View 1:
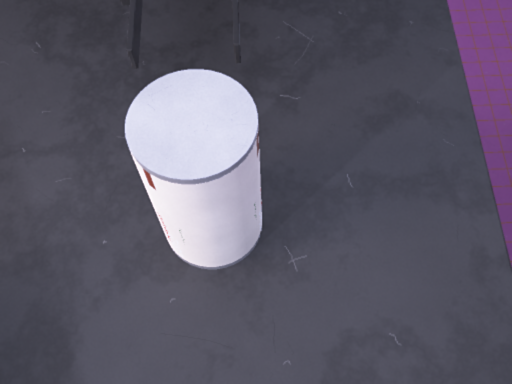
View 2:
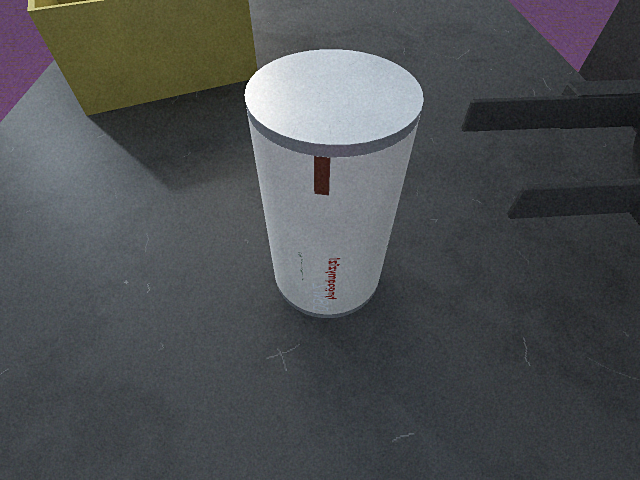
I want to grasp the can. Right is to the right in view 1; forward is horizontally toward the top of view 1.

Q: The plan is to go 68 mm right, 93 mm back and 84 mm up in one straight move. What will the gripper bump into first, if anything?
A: The can
